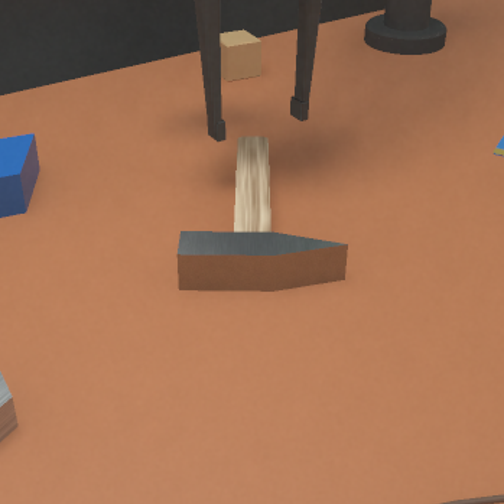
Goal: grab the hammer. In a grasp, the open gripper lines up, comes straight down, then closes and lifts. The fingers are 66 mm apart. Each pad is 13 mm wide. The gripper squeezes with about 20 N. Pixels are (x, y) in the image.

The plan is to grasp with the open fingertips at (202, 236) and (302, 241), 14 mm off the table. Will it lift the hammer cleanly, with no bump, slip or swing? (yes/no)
yes
